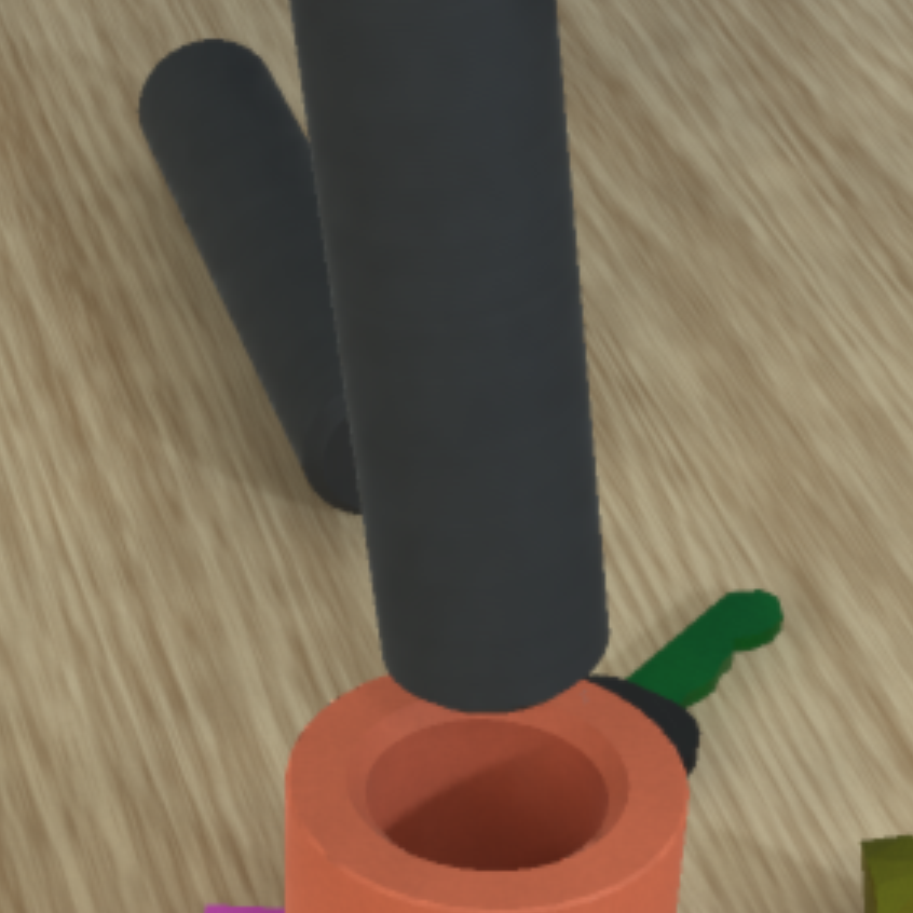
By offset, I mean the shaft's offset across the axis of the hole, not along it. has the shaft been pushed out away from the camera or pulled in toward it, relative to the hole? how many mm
pushed out away from the camera, 2.1 mm
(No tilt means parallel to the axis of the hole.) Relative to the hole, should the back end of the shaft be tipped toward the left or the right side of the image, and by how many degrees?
Toward the right side, 8 degrees
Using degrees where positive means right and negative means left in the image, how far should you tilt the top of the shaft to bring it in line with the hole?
8°
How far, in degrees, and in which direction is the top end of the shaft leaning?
8° to the left
